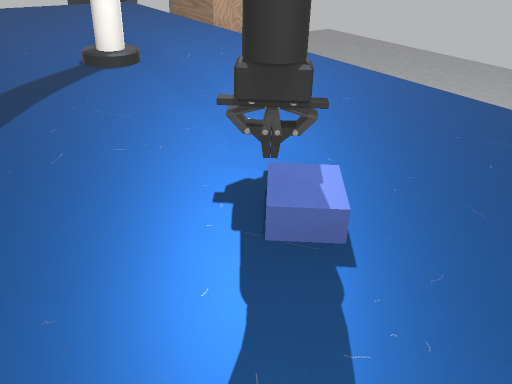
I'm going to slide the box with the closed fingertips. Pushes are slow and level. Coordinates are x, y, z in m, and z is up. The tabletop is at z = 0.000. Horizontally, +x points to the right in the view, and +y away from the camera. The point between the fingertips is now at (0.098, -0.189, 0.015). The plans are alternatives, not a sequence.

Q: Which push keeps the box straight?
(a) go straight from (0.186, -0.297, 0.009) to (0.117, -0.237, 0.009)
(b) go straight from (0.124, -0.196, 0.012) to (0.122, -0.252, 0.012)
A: (b)
